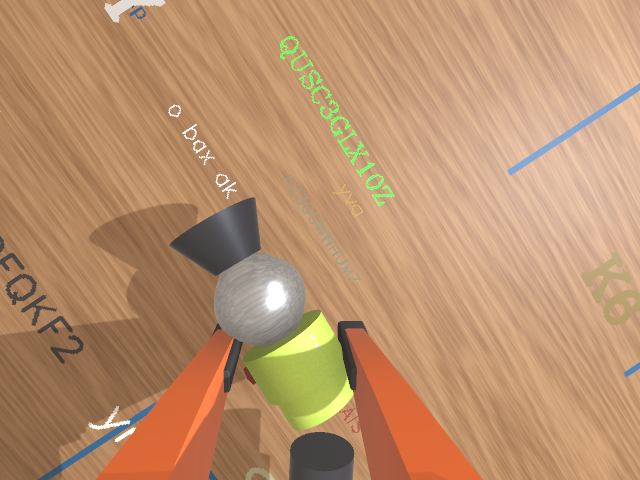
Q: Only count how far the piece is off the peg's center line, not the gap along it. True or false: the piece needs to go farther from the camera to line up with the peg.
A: False
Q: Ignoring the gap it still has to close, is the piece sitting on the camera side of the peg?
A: No
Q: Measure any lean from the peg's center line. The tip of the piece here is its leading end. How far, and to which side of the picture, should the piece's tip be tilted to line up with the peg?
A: 34° to the left
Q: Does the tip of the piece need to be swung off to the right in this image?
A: No.
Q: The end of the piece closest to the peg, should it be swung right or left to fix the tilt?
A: It should be swung left.
